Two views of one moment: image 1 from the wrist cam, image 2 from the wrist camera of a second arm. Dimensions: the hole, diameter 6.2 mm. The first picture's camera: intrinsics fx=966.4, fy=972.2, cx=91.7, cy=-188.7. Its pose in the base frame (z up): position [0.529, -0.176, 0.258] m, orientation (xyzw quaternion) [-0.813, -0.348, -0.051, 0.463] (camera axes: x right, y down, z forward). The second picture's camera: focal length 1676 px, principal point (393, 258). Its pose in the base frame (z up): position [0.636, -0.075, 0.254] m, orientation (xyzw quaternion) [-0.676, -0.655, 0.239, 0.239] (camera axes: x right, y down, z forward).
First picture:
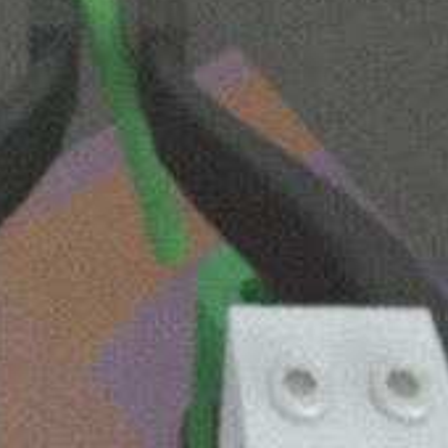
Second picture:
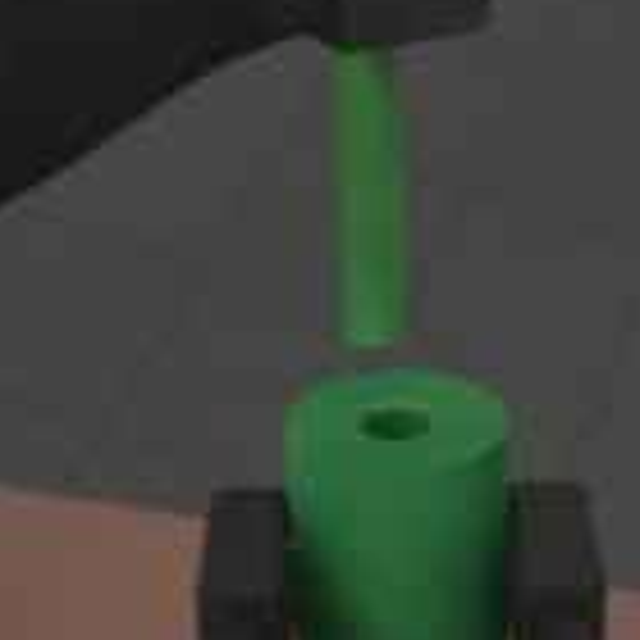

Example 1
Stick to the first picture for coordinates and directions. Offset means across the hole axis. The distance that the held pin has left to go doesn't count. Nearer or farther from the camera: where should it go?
nearer
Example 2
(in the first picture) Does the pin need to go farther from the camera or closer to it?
Closer to the camera, by 4 mm.
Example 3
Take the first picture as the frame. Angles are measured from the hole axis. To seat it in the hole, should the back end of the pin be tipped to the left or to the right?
right
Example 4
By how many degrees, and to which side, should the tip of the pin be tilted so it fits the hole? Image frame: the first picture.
17° to the left
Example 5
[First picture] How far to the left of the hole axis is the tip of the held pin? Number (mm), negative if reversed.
13
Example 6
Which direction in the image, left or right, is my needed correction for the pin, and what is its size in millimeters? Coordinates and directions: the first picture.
Right, 13 mm
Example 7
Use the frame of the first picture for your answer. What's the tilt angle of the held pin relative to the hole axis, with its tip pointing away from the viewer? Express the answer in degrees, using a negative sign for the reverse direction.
-6
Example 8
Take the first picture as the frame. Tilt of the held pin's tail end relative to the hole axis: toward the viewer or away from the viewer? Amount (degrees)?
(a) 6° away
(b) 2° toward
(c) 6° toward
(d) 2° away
a
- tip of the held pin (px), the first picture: (173, 251)
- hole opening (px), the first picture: (260, 288)
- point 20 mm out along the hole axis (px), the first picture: (269, 183)
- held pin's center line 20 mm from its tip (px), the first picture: (139, 139)
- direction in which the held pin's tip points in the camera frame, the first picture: [0.27, 0.93, 0.23]
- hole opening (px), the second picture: (396, 419)
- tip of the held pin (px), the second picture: (377, 340)
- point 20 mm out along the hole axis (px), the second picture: (391, 197)
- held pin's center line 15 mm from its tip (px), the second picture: (369, 177)
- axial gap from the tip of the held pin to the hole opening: 1 mm
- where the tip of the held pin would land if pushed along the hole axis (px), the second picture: (377, 350)
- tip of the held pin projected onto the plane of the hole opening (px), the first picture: (173, 256)
